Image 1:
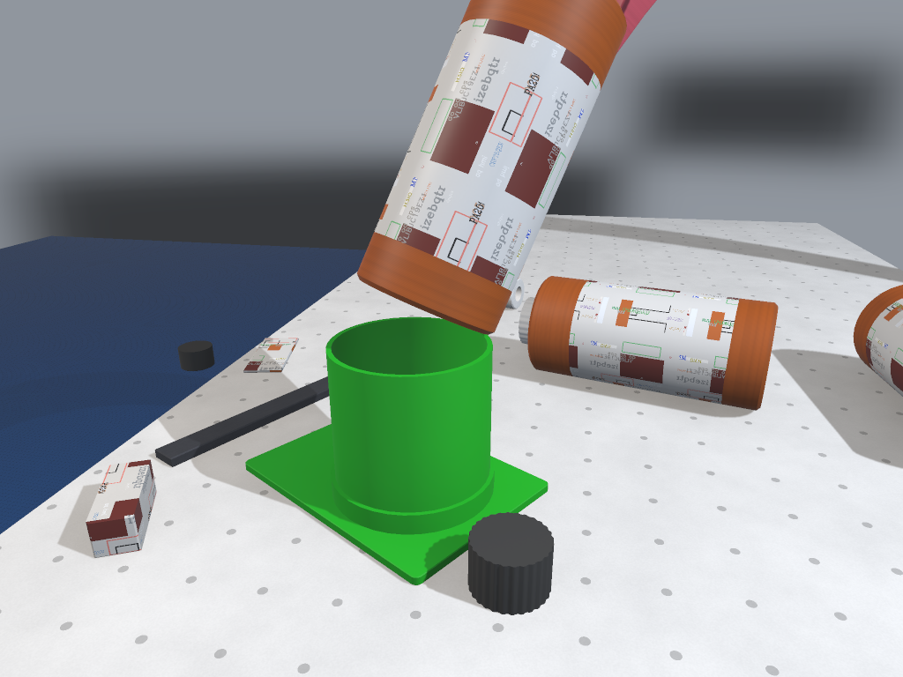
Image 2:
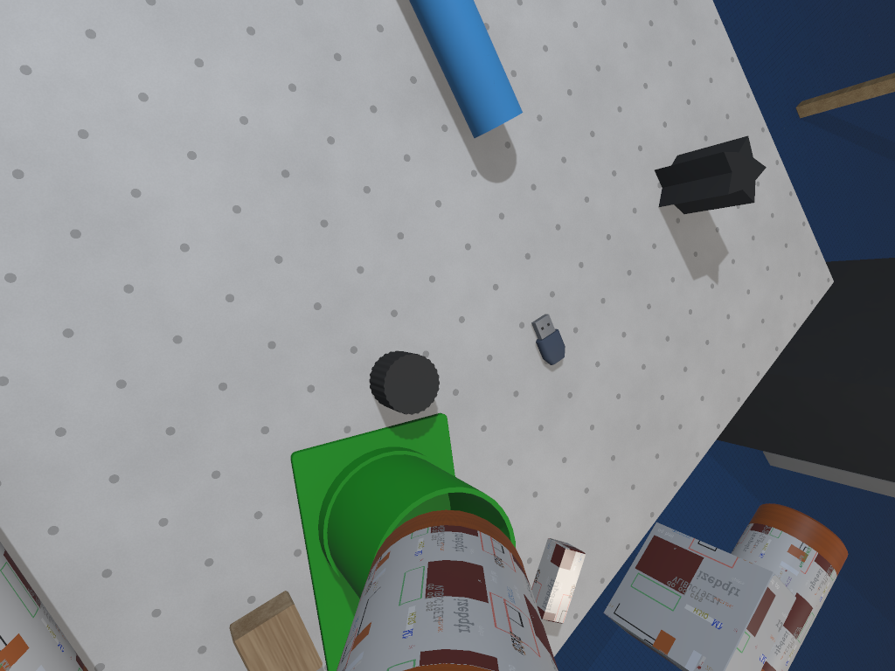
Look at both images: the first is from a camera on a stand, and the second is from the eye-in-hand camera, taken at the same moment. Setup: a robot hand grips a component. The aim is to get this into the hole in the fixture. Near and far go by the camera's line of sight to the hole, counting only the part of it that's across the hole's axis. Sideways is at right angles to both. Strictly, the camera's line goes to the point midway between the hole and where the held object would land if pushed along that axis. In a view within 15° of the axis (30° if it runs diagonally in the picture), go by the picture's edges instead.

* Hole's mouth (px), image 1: (409, 343)
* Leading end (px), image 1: (424, 306)
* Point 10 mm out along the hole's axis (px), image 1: (409, 322)
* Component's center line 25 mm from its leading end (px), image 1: (446, 254)
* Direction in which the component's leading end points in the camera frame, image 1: [-0.40, 0.92, 0.08]
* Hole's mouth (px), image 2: (447, 569)
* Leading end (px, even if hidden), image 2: (447, 587)
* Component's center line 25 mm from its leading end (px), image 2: (447, 616)
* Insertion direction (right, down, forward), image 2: [-0.46, -0.05, 0.88]
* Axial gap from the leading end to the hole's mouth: 15.5 mm
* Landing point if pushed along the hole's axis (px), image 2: (431, 572)
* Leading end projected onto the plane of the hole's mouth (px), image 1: (425, 339)

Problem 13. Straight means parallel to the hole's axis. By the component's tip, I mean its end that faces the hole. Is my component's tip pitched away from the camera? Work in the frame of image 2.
Yes.

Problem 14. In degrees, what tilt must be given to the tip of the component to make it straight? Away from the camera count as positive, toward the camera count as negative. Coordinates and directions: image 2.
-22°

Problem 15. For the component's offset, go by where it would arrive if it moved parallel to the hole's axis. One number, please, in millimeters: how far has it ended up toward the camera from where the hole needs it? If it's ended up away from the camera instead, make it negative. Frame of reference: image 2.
+5.9 mm

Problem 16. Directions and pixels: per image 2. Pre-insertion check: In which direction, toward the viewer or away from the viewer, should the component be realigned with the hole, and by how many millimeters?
Away from the viewer, 5.9 mm
